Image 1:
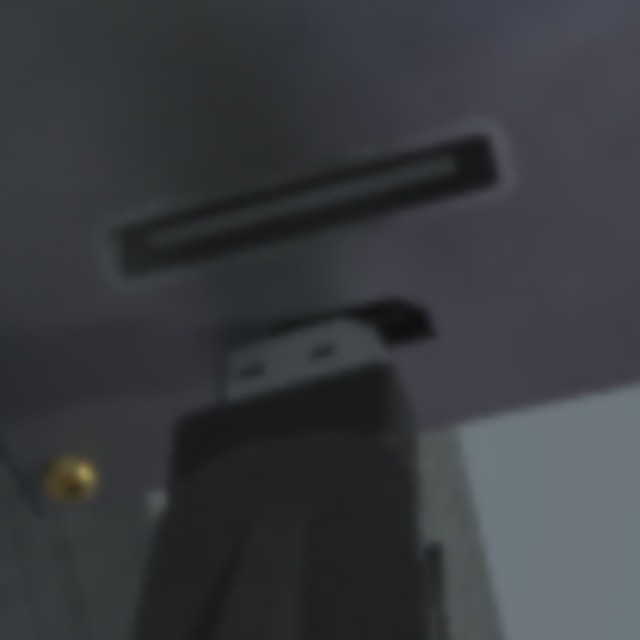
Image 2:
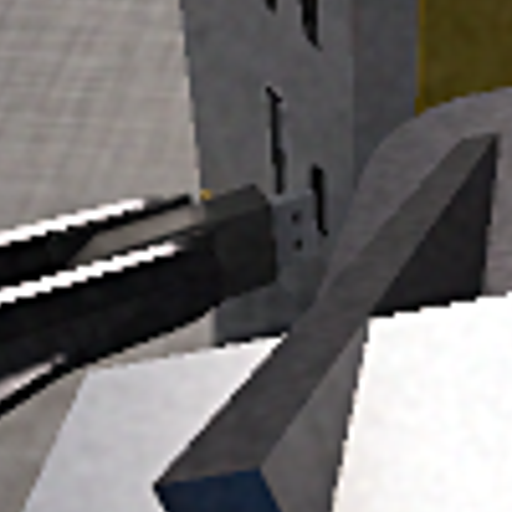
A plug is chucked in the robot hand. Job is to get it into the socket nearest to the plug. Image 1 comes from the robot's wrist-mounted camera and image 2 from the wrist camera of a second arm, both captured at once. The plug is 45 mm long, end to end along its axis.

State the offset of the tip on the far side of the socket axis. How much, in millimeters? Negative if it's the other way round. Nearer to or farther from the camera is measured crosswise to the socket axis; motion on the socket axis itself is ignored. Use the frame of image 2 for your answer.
2.8
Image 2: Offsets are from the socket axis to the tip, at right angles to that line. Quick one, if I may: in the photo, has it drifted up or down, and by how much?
Down, 2.9 mm
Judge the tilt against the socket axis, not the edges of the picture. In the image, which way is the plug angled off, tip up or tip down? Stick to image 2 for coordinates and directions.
Tip down
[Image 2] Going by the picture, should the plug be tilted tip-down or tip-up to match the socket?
tip-up
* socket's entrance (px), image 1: (343, 334)
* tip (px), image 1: (296, 353)
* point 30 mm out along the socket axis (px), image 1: (354, 597)
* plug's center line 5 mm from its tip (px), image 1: (295, 389)
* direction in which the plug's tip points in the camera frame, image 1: [0.05, -0.62, 0.78]
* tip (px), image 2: (311, 217)
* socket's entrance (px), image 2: (317, 198)
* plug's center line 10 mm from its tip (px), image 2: (262, 234)
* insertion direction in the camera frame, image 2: [0.79, -0.39, 0.48]
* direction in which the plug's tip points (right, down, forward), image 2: [0.83, -0.35, 0.43]
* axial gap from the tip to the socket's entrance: 1.3 mm
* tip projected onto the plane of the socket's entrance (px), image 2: (318, 215)
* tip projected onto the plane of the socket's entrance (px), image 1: (296, 343)
